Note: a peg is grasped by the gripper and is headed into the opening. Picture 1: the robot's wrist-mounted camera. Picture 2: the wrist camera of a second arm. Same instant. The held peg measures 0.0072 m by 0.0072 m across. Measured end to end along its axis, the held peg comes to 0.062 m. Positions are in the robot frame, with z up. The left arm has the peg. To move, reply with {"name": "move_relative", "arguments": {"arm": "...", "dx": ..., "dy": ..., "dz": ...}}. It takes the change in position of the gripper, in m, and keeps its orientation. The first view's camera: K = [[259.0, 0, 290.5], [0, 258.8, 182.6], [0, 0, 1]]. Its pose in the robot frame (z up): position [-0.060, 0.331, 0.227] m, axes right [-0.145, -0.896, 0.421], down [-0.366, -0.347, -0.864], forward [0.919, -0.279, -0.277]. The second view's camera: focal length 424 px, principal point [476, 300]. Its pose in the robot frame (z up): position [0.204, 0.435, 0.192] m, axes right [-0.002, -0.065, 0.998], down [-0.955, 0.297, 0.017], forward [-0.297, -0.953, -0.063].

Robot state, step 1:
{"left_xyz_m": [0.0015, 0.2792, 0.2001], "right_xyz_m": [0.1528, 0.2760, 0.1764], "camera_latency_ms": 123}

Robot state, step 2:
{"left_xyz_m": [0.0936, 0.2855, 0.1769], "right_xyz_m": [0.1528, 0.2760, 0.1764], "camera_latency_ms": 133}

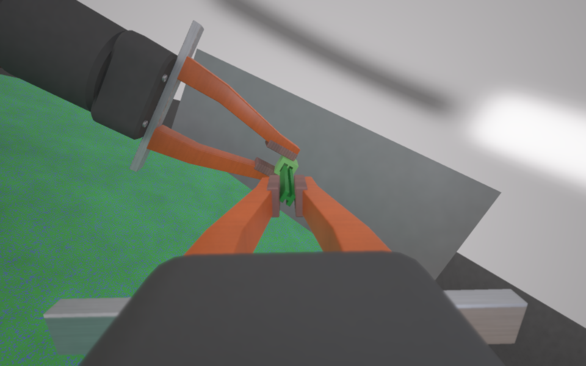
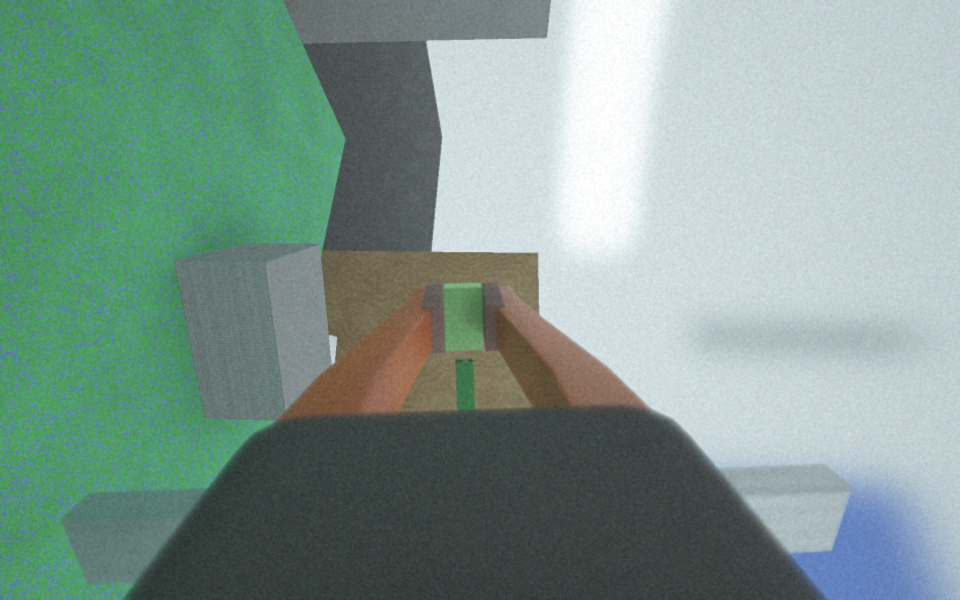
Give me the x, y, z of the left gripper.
[0.0936, 0.2855, 0.1769]

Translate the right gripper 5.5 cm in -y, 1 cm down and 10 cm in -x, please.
{"name": "move_relative", "arguments": {"arm": "right", "dx": -0.1000, "dy": -0.0550, "dz": -0.0100}}

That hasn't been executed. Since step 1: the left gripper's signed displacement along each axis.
[0.0921, 0.0063, -0.0232]
